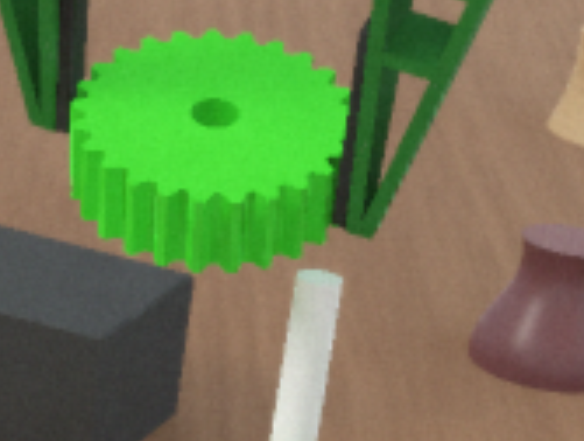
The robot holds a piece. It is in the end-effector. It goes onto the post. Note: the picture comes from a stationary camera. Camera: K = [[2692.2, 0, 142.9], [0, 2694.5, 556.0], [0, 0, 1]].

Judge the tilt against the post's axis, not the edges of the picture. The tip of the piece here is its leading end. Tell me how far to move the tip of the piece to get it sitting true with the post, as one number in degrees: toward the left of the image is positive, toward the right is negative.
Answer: 3°

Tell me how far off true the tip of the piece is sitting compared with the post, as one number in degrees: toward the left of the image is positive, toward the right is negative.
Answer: -3°

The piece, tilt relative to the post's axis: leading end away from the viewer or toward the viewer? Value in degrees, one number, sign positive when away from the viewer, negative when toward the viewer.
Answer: +21

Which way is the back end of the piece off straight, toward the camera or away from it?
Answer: Toward the camera, by 21°.

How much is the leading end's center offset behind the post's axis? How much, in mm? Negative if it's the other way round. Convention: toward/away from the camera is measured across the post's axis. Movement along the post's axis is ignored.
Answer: +6.1

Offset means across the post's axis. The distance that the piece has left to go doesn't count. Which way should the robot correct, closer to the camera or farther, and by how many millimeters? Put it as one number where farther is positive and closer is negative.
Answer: -6.1 mm

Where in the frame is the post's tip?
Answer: [319, 277]

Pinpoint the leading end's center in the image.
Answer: [210, 183]

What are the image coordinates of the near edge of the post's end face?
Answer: [318, 285]

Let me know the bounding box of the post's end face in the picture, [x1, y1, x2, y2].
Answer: [296, 269, 342, 285]

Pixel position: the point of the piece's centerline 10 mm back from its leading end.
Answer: [214, 118]

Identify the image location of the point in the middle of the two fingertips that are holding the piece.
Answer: [204, 170]

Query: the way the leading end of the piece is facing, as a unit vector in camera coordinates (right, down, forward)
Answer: [-0.03, 0.70, 0.71]

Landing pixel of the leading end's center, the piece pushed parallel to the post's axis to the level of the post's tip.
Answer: [202, 245]
